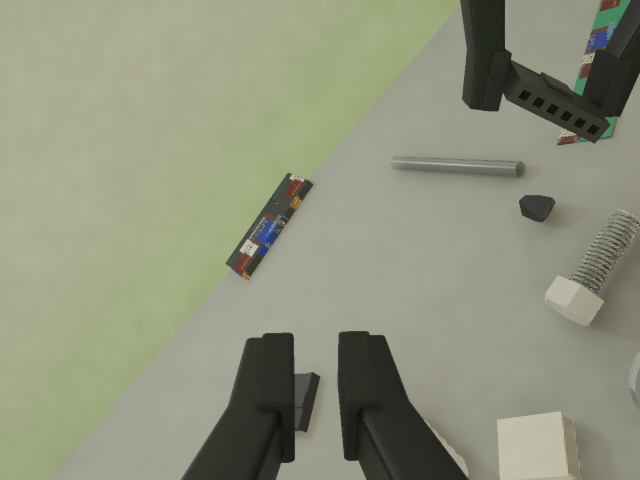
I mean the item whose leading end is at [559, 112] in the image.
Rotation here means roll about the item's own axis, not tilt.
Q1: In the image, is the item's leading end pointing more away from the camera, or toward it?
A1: toward

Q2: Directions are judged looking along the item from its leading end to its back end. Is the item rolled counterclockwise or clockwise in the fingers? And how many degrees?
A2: 20° clockwise
